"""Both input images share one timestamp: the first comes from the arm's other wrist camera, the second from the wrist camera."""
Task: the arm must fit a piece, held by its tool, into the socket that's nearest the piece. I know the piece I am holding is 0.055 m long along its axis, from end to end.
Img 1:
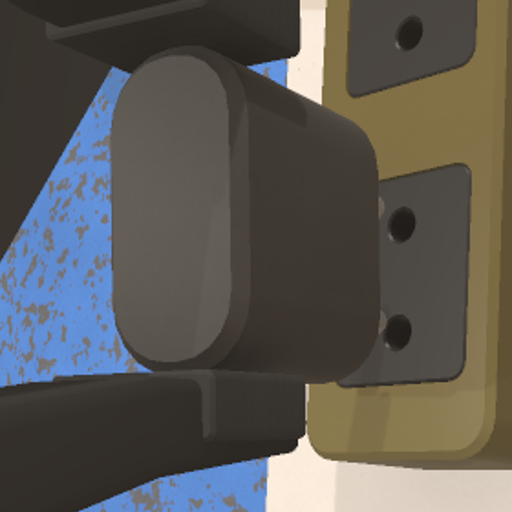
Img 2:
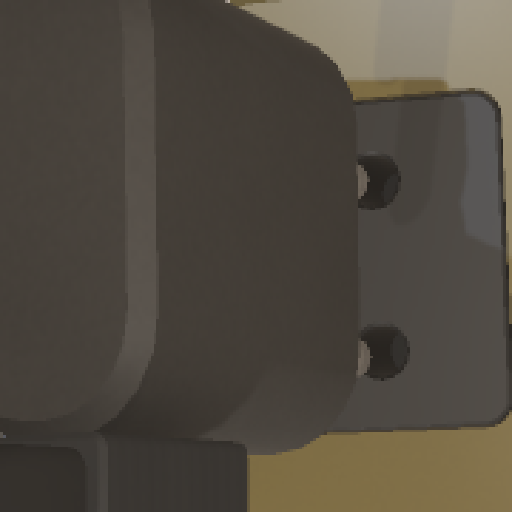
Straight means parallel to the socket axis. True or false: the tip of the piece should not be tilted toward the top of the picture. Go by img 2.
False

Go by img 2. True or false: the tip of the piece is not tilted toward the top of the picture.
True

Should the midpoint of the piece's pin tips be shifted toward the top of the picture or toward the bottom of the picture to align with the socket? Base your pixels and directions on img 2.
up

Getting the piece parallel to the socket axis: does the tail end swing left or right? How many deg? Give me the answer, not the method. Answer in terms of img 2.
14° right

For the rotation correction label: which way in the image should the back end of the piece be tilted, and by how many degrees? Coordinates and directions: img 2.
Right, 14°

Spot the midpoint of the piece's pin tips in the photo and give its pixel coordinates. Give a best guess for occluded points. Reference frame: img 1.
(375, 265)

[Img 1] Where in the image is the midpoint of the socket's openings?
(399, 278)

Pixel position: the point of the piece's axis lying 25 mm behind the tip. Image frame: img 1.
(296, 243)

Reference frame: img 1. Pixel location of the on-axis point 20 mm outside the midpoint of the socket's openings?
(319, 254)

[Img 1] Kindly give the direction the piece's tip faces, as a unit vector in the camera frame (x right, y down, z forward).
[0.44, 0.00, 0.90]

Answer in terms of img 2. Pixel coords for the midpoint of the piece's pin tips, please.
(353, 270)

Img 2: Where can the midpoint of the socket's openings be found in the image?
(376, 266)

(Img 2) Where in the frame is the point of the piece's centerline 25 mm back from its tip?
(230, 237)

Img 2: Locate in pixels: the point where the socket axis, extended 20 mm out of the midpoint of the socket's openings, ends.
(330, 257)

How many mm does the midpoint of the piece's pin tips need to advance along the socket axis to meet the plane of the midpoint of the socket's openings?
7.3 mm

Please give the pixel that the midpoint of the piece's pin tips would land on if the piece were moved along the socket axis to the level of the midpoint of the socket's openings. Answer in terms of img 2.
(369, 273)

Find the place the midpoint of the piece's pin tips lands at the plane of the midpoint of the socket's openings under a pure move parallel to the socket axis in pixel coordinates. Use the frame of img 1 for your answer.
(403, 274)

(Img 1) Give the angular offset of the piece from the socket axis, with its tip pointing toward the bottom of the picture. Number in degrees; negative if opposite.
-1

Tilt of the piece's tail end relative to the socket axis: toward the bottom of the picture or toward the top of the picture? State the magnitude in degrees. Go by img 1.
1° down
